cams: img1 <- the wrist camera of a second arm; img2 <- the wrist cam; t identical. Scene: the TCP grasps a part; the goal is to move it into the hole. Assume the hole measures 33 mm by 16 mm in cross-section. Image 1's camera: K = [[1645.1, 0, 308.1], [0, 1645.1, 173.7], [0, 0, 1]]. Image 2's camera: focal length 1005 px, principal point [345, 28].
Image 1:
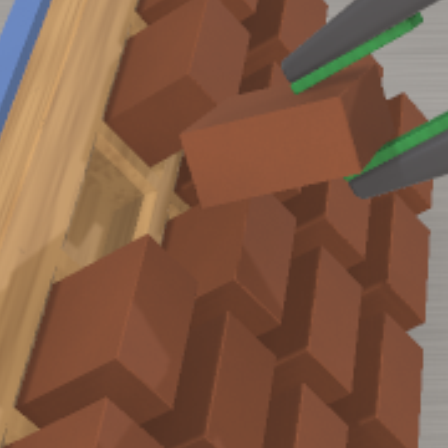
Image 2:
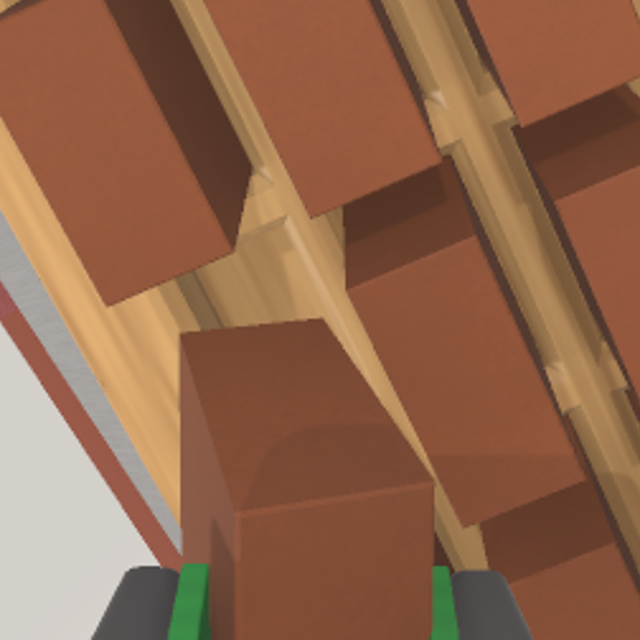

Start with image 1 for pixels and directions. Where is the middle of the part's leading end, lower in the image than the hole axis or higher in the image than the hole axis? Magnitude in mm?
1.8 mm higher

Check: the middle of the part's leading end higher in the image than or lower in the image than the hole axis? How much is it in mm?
1.8 mm higher

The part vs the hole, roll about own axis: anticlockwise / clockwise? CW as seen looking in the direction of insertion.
Clockwise

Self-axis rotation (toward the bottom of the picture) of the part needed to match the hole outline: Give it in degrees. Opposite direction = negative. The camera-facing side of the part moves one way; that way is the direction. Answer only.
26

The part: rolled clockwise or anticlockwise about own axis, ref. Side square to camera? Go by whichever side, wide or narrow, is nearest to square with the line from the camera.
Anticlockwise

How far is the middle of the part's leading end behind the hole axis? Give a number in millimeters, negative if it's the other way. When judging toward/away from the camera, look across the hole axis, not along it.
3.3

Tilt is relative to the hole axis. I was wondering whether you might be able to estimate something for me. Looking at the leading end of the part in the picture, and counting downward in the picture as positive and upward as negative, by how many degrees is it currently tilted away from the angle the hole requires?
-15°

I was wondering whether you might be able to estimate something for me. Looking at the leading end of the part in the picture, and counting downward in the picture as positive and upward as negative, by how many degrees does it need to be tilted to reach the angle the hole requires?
+15°

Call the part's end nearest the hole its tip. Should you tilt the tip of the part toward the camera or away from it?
away
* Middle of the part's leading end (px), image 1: [214, 151]
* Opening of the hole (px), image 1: [112, 218]
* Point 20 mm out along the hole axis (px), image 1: [185, 177]
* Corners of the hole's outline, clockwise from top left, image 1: [101, 142], [151, 190], [123, 298], [69, 248]
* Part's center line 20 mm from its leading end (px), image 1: [307, 129]
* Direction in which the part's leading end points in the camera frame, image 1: [-0.93, 0.21, 0.30]
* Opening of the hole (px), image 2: [280, 362]
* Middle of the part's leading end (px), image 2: [252, 472]
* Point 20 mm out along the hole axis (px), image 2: [271, 459]
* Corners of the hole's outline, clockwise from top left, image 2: [169, 280], [282, 231], [386, 440], [278, 485]
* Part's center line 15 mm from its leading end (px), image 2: [283, 558]
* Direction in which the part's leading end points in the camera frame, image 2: [-0.28, -0.10, 0.95]
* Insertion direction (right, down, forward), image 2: [-0.01, -0.22, 0.98]
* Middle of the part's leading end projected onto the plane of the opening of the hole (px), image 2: [267, 338]
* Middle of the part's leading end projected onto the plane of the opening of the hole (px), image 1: [115, 206]

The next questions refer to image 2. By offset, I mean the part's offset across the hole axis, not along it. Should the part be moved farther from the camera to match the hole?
Yes

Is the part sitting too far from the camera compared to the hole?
No
